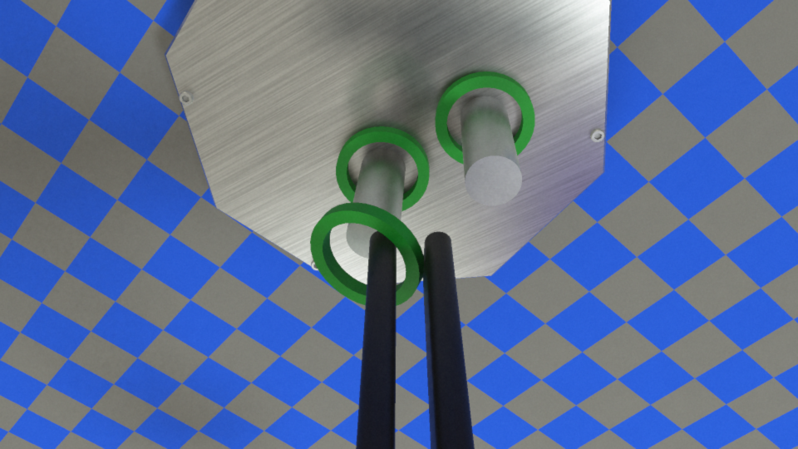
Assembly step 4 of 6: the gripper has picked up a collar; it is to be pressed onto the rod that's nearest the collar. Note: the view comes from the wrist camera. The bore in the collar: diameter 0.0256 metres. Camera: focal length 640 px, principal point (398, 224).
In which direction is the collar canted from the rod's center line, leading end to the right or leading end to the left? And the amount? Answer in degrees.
Right, 18 degrees
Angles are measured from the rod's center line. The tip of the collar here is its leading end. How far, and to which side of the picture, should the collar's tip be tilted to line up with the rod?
18° to the left
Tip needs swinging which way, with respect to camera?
Away from the camera.
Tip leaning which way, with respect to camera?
Toward the camera.
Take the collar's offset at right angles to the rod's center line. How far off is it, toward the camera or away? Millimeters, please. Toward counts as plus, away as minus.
+3.0 mm
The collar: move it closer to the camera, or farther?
Farther
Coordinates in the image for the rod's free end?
(372, 237)
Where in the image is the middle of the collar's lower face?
(369, 252)
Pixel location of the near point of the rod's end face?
(376, 215)
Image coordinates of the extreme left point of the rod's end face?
(346, 233)
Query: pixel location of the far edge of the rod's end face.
(369, 258)
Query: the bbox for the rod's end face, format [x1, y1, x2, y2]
[346, 214, 398, 258]
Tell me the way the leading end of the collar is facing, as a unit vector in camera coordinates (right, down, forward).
[0.37, -0.54, 0.75]
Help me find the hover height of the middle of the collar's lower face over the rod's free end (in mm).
12.1 mm
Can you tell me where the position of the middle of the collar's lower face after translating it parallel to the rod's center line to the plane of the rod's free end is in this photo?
(373, 229)
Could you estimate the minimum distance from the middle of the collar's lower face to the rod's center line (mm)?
3.0 mm
